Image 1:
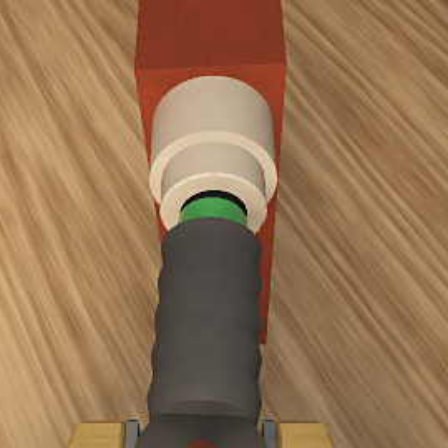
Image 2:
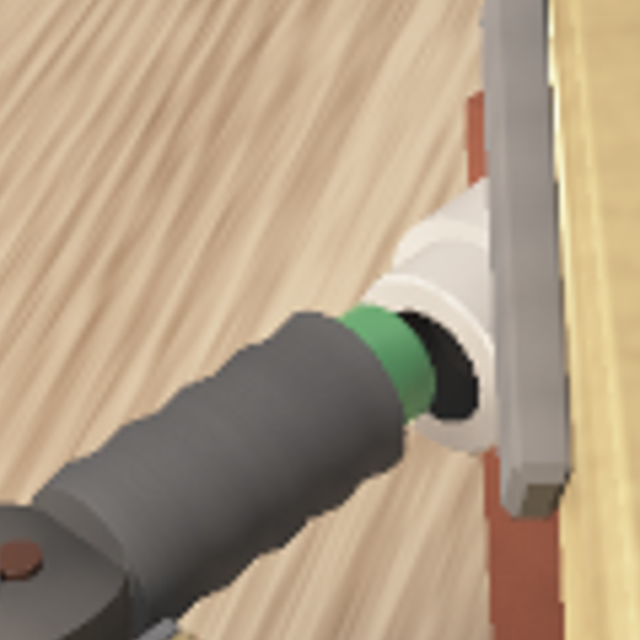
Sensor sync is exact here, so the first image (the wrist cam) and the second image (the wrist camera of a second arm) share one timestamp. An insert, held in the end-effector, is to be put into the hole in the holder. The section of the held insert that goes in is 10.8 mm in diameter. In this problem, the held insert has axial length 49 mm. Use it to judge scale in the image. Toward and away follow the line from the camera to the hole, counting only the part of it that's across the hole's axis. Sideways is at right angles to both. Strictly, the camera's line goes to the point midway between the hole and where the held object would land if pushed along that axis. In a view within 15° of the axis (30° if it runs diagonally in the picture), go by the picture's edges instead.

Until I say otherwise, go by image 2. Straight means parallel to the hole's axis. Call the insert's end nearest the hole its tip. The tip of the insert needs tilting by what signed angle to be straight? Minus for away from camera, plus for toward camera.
-2.0°
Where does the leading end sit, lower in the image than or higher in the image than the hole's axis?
Higher
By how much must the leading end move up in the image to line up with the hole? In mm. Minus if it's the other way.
-3
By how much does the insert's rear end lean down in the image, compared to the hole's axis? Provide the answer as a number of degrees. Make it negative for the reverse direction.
-1.6
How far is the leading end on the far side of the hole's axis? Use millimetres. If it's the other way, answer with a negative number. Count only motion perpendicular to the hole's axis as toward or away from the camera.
-3
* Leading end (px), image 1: [212, 221]
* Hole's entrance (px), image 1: [213, 214]
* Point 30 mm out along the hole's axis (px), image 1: [215, 372]
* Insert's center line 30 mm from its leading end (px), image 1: [204, 390]
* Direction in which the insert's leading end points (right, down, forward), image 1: [0.04, -0.89, 0.45]
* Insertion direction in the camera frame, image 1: [0.00, -0.89, 0.46]
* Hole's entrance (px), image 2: [430, 366]
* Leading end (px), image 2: [391, 357]
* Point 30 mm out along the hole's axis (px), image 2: [191, 546]
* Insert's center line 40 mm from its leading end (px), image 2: [38, 600]
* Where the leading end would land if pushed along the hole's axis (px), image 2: [428, 330]
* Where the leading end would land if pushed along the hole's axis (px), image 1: [212, 197]
